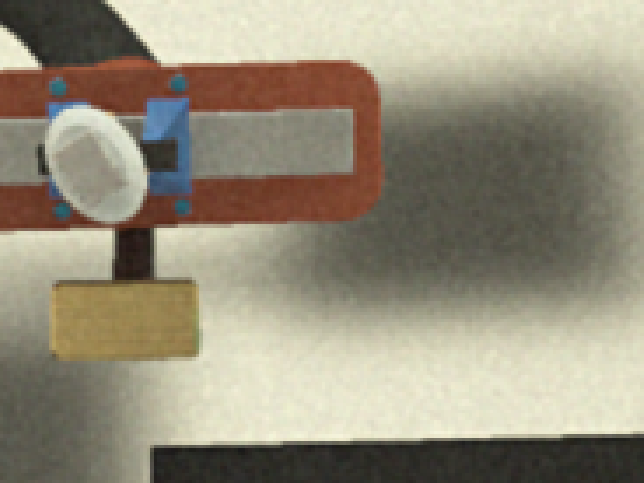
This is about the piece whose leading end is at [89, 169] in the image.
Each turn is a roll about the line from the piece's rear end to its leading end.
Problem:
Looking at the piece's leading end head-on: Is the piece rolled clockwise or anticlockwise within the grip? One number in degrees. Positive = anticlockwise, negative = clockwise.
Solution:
30
